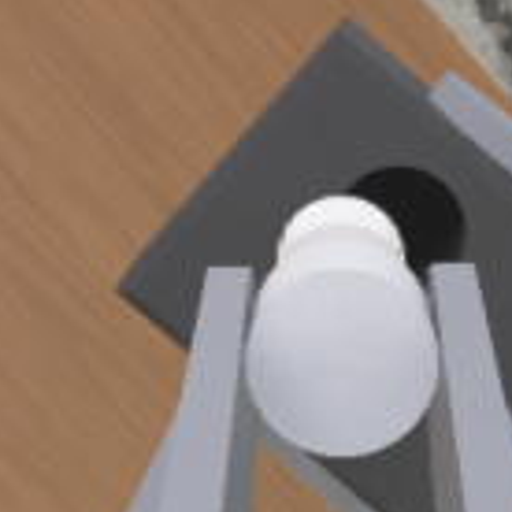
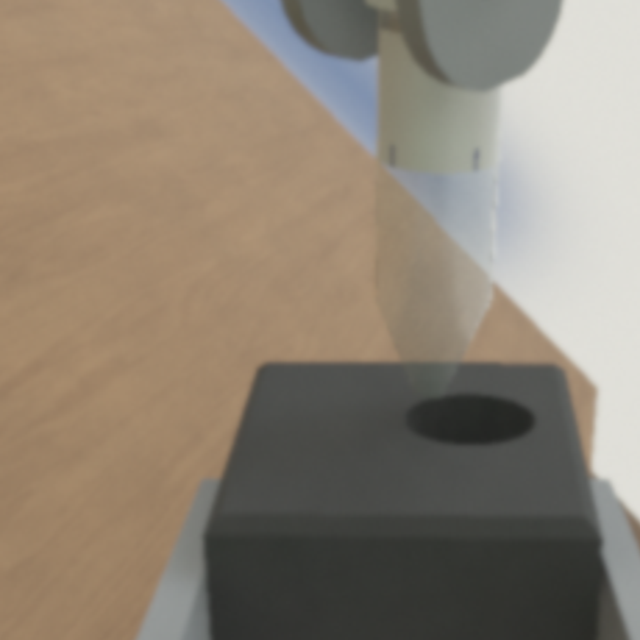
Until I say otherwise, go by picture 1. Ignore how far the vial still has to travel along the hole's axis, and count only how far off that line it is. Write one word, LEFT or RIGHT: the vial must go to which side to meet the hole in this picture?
RIGHT
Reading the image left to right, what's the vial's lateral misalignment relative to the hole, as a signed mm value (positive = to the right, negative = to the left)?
-6 mm
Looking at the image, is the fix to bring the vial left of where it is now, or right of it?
The fix is to bring it right.
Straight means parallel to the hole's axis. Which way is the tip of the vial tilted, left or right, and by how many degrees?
Left, 2 degrees
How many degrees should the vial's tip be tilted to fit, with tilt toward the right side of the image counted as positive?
2°
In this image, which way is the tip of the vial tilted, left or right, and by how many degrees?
Left, 2 degrees
